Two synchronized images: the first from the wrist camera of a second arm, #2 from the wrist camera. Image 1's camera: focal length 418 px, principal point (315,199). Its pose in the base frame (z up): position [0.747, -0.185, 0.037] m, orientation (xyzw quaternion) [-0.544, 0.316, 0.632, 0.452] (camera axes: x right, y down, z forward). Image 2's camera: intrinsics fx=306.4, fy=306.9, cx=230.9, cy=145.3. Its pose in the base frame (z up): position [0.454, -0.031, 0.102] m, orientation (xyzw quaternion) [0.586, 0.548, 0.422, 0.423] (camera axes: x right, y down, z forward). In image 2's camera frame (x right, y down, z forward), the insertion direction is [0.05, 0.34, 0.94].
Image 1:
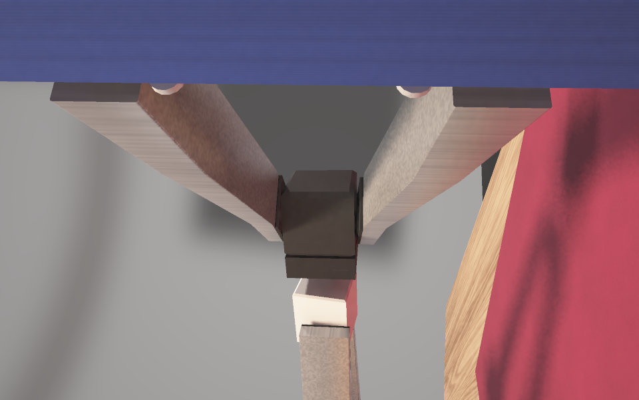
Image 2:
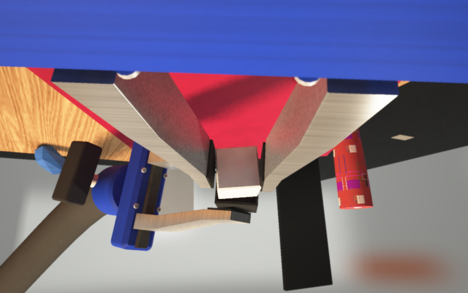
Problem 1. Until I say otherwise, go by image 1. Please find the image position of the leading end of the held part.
(325,280)
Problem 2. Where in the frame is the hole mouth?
(324,260)
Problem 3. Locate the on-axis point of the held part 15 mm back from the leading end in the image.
(327,307)
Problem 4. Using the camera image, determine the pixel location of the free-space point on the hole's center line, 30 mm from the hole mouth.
(327,317)
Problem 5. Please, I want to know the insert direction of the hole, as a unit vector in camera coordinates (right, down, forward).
[-0.05, -0.92, -0.39]
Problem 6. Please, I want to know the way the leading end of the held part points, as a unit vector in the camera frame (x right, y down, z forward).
[-0.06, -0.90, -0.44]
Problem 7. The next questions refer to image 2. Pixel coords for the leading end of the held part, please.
(236,179)
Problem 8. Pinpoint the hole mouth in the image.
(237,182)
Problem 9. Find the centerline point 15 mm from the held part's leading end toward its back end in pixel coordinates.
(237,172)
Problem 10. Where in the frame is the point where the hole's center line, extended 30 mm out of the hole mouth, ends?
(236,170)
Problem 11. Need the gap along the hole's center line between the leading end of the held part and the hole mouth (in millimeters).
10
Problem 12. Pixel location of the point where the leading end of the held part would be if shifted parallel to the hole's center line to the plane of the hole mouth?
(236,182)
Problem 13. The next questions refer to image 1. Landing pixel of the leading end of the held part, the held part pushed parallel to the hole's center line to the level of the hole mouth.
(324,261)
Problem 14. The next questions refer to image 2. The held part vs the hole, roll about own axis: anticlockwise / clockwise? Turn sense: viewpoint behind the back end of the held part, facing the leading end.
Anticlockwise
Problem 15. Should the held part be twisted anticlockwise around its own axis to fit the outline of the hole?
No
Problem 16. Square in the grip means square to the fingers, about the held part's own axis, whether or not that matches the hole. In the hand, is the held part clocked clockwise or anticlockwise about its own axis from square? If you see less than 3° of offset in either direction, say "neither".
Anticlockwise
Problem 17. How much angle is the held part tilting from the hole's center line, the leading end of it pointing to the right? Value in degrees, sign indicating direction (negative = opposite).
-3
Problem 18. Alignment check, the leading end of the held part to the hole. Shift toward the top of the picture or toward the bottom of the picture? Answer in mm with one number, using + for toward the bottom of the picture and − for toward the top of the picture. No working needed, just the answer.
0
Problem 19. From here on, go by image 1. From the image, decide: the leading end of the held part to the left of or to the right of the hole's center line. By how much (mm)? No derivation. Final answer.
0 mm
